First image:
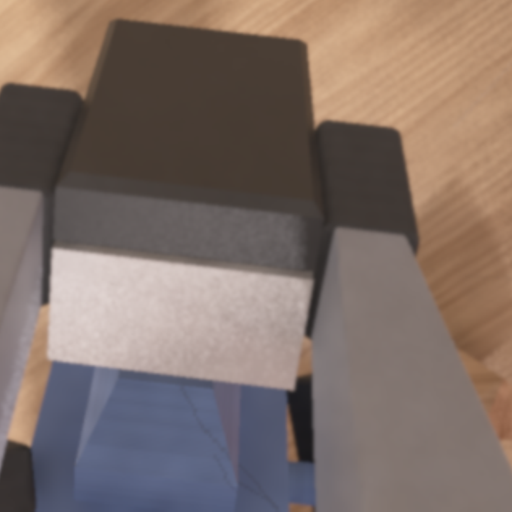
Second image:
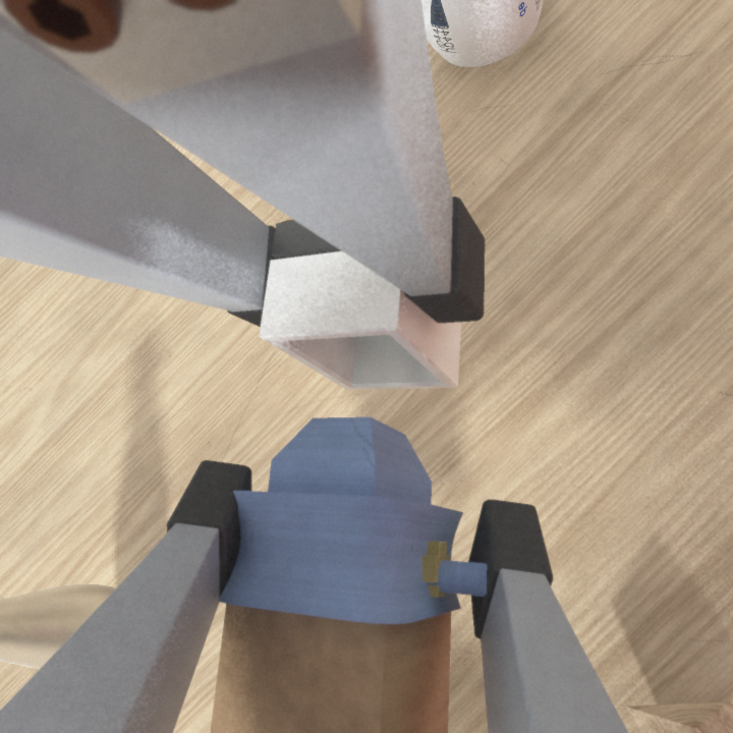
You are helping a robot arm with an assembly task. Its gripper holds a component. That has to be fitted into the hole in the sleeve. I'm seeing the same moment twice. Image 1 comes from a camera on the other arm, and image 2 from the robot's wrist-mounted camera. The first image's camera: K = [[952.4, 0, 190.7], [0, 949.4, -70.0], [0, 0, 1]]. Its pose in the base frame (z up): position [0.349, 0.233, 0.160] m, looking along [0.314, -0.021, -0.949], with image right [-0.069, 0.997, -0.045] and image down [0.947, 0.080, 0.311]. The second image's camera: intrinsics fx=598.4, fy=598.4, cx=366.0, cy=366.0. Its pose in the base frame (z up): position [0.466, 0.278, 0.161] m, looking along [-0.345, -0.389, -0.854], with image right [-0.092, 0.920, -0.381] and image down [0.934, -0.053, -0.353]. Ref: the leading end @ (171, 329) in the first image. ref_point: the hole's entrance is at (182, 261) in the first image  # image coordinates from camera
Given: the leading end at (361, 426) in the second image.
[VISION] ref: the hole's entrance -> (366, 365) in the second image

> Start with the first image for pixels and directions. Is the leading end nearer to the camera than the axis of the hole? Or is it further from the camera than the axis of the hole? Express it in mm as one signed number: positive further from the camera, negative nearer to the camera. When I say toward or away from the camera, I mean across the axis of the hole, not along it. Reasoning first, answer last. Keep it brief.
The first image: leading end at (171, 329), hole at (182, 261)
The second image: leading end at (361, 426), hole at (366, 365)
Let g be the gap along the axis, d the offset away from the first image's camera, and s the offset to the right in the first image
s ≈ -0.4 mm
In the first image it looks 8.4 mm out along the axis: 0.75 g - 0.66 d = 8.4
In the second image it looks 11.7 mm out along the axis: 0.96 g + 0.26 d - 0.12 s = 11.7
Solving: g = 11.9 mm, d = 0.8 mm
=> 0.8
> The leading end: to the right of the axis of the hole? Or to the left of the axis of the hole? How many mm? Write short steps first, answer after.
Leading end at (171, 329), hole at (182, 261)
Gap along the axis ≈ 11.9 mm
Pushed straight in, it lands at (179, 256)
Its miss has a component of 3.4 px to the left
Scale that way ≈ 8.04 px/mm
Offset = 3.4 / 8.04 = 0.4 mm
=> 0.4 mm left
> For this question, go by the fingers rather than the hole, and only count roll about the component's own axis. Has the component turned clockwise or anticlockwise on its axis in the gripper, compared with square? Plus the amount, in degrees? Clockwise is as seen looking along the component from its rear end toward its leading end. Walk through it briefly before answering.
Across its leading end, its midline runs from (127, 324) to (216, 334)
Square in the fingers, that would run from (129, 339) to (212, 319)
So it's rolled about 25° anticlockwise
=> 25 degrees anticlockwise
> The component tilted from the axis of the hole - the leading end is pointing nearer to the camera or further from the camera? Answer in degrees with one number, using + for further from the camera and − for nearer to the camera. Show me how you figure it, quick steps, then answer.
Leading end at (171, 329)
30 mm back along its center line: (157, 488)
If it were straight, that would be at (153, 491)
The difference has a component of 3.6 px further from the camera
At about 6.48 px/mm, that's 3.6 / 6.48 = 0.6 mm
Its rear end leans asin(0.6 / 30) = 1° that way, so its leading end points nearer to the camera
=> -1
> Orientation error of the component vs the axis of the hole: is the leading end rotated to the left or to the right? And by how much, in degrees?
1 degree left
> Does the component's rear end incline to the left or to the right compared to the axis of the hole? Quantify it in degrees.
1 degree right
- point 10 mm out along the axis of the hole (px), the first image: (175, 323)
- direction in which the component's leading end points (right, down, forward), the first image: [0.07, -0.92, -0.39]
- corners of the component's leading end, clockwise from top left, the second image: (312, 417), (370, 416), (405, 434), (352, 434)
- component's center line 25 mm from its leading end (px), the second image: (351, 564)
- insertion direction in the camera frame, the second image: [0.09, -0.96, 0.28]
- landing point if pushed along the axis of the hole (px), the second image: (366, 366)
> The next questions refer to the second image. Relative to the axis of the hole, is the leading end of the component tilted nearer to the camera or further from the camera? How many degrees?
1 degree nearer
